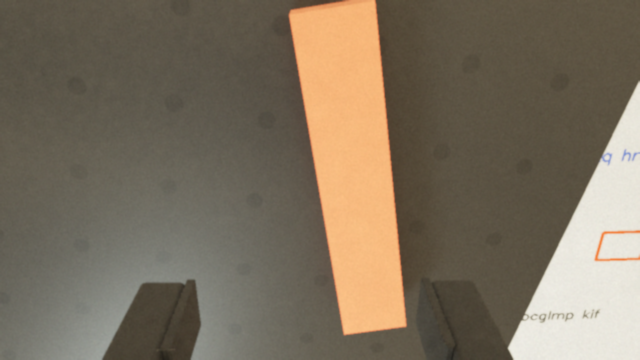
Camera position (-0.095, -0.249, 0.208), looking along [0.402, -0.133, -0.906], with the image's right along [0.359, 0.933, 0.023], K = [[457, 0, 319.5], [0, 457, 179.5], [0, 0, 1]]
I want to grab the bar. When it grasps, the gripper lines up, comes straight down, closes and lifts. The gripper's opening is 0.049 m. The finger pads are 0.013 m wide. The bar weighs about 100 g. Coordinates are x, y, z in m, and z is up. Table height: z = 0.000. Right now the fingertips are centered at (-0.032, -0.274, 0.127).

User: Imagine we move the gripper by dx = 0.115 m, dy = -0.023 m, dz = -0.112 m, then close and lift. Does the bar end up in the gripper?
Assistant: No

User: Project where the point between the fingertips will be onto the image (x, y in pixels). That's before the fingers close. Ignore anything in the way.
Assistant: (345, 331)

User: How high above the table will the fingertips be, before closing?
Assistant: 0.015 m

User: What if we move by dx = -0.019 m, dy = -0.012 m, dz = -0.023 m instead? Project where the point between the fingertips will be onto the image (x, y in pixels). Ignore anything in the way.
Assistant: (236, 202)
